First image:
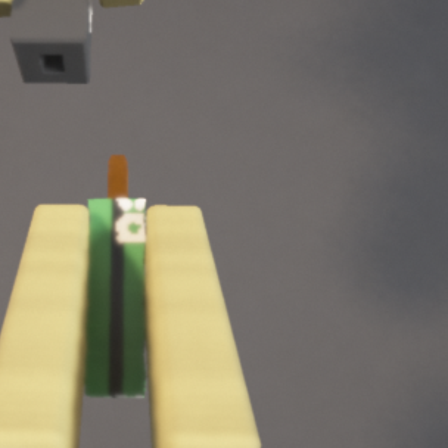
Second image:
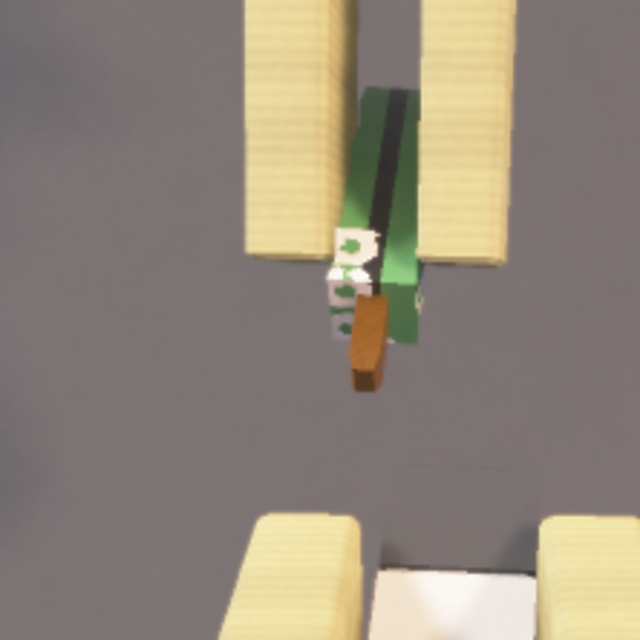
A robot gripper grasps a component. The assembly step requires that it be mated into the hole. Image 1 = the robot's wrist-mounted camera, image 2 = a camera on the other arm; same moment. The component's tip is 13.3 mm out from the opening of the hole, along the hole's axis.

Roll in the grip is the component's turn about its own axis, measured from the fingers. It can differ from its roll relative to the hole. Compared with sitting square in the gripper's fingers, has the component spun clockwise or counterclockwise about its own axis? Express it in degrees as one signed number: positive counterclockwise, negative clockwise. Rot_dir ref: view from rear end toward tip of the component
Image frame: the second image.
3
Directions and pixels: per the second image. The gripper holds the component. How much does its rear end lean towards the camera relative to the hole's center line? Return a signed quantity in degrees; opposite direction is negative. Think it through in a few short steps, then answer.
Tip at (363, 381)
30 mm back along its center line: (401, 125)
If it were straight, that would be at (402, 138)
The difference has a component of 13.4 px towards the camera
At about 9.06 px/mm, that's 13.4 / 9.06 = 1.5 mm
Its rear end leans asin(1.5 / 30) = 3° that way, so its tip points away from the camera
So: 3
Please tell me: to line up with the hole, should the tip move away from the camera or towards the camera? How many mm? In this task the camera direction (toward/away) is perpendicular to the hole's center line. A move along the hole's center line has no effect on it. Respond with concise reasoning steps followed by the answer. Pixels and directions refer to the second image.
The second image: tip at (363, 381), hole at (468, 513)
The first image: tip at (118, 158), hole at (52, 64)
Let g be the gap along the axis, d the offset away from the second image's camera, and s the offset to the right in the second image
s ≈ -9.0 mm
In the second image it looks 9.7 mm out along the axis: 0.82 g - 0.57 d - 0.04 s = 9.7
In the first image it looks 11.7 mm out along the axis: 0.86 g + 0.49 d + 0.13 s = 11.7
Solving: g = 13.4 mm, d = 2.8 mm
So: 2.8 mm towards
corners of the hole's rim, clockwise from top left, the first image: (39, 55), (62, 55), (65, 73), (43, 73)
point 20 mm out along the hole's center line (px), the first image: (46, 202)
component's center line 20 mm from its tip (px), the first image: (116, 306)
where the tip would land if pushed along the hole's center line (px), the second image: (341, 519)
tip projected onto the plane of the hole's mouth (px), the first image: (119, 70)
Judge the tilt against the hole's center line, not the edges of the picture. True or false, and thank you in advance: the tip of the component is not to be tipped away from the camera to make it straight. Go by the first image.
True
